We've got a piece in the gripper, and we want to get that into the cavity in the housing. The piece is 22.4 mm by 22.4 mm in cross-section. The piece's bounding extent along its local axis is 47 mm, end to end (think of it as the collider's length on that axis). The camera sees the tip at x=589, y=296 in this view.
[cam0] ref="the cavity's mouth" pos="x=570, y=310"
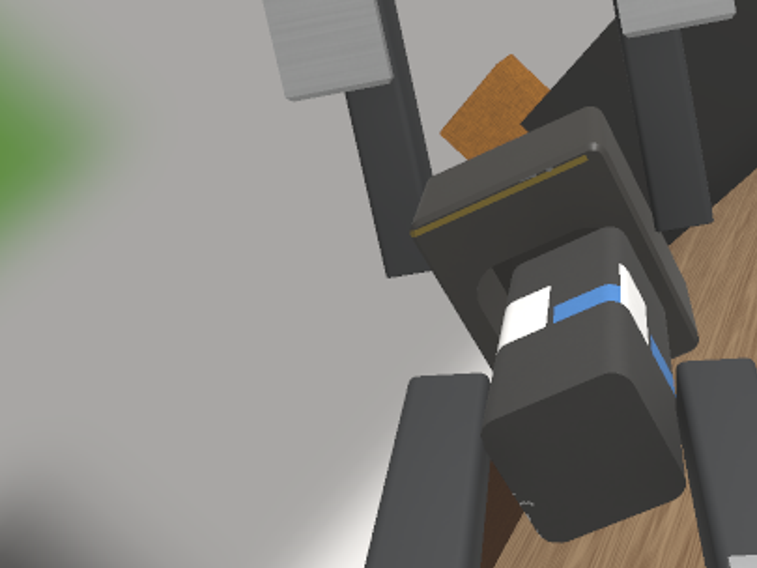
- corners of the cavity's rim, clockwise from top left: x=463, y=278, x=608, y=215, x=672, y=341, x=534, y=398
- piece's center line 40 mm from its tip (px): x=585, y=429
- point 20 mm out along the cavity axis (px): x=570, y=369
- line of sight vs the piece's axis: 28 degrees
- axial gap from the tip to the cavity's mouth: 8.6 mm
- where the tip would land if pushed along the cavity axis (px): x=588, y=273
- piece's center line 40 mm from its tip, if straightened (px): x=595, y=435

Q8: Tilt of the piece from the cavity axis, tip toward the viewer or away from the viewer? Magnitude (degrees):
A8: away, 2 degrees

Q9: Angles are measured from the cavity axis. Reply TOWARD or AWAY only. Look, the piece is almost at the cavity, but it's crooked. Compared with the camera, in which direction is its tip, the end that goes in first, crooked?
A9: AWAY

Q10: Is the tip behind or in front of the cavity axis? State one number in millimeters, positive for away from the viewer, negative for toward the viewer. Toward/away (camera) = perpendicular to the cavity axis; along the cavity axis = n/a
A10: -7.9

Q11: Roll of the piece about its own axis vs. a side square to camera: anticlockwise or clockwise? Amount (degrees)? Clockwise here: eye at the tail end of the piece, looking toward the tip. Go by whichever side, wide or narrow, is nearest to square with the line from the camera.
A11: anticlockwise, 28 degrees

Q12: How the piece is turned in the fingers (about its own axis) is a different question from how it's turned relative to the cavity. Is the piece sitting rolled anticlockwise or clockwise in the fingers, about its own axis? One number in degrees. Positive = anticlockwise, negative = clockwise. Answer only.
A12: 24

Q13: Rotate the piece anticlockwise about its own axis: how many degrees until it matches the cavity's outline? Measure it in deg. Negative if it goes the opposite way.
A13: -1
